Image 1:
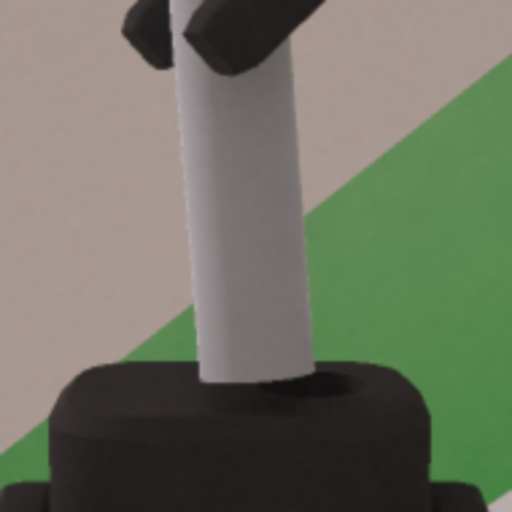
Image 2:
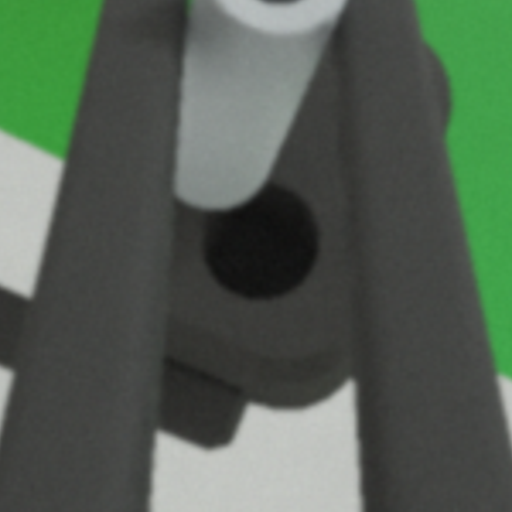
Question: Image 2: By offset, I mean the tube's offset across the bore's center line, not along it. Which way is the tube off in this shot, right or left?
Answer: It's off to the left.
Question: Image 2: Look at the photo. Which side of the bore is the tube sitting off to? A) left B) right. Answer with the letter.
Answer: A
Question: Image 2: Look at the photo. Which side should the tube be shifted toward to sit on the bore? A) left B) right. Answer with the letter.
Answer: B
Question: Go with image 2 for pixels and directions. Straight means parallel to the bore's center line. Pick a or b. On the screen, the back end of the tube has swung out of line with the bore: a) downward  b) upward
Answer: b
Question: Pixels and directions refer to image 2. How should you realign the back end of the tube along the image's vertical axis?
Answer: Tilt it down
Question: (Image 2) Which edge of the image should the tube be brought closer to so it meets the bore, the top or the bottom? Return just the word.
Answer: bottom
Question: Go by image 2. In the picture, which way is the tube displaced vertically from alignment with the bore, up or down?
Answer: Up
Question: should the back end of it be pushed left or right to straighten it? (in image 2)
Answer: left
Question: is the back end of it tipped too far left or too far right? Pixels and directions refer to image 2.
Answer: right
